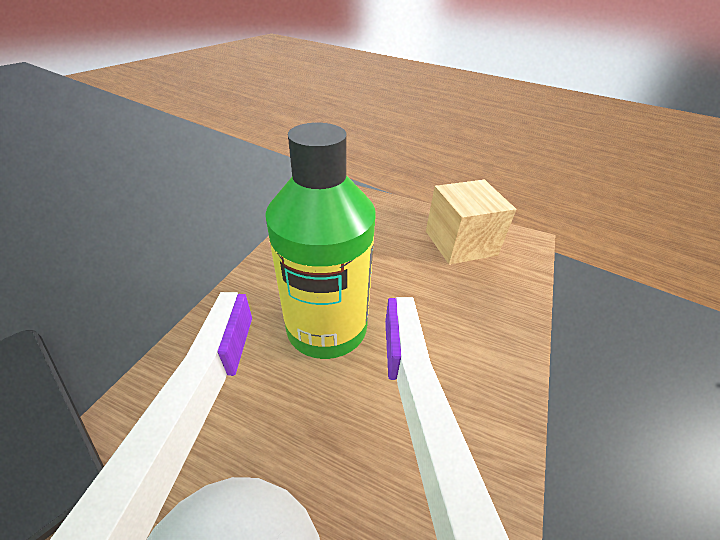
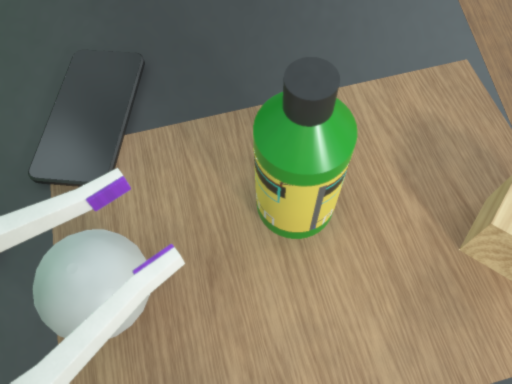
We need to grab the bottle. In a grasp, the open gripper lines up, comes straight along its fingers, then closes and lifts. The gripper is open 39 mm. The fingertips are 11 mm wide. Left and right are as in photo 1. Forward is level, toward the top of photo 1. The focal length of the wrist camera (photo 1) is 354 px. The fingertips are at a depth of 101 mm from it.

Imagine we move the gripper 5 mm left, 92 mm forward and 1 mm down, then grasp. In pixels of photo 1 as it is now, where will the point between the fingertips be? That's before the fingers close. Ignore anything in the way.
[325, 161]

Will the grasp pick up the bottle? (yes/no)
no

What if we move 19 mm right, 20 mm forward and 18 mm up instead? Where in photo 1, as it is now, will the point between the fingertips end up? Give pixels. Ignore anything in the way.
[386, 215]

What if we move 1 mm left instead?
[315, 307]

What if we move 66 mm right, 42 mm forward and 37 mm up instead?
[541, 128]

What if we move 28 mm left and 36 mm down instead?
[244, 373]
